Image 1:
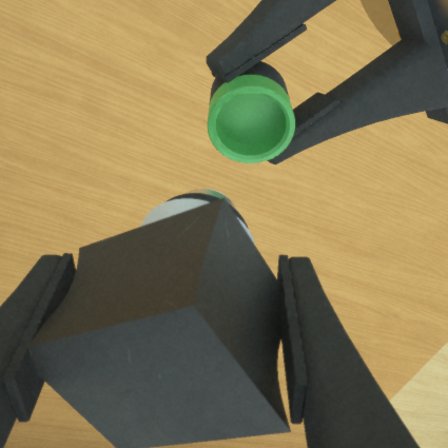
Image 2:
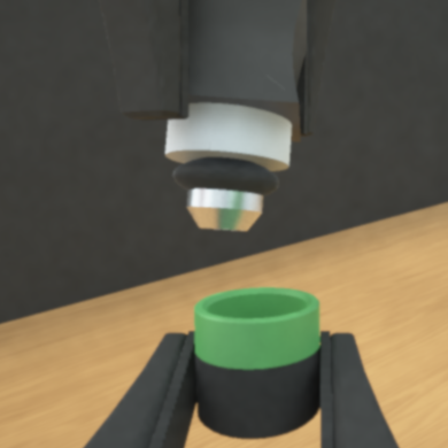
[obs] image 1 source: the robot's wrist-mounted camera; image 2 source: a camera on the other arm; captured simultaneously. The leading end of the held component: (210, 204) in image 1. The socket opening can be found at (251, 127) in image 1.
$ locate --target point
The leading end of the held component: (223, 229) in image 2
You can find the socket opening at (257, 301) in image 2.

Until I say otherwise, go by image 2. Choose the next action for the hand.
Tilt the held component's rear end 6° left and 7° closer to the camera, pivoting on its tip. Move the held component 8 mm right and 22 mm closer to the camera. Then slide it straight in.
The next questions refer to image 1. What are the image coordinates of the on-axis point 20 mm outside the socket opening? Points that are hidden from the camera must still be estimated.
(253, 162)
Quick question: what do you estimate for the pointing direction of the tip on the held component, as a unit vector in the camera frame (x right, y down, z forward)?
[0.16, -0.48, 0.86]
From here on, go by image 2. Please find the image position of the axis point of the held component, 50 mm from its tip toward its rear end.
(237, 43)
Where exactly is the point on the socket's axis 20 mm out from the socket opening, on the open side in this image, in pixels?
(255, 211)
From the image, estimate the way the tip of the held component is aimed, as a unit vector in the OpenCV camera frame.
[-0.06, 1.00, -0.06]
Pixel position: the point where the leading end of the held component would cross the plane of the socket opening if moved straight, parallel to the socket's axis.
(224, 281)
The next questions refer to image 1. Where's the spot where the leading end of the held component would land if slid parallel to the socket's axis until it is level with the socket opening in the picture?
(212, 178)
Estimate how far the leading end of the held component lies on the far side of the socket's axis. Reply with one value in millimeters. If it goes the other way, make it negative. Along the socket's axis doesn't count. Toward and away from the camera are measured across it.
19
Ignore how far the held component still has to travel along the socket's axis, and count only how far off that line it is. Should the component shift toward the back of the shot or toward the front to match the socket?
Toward the front
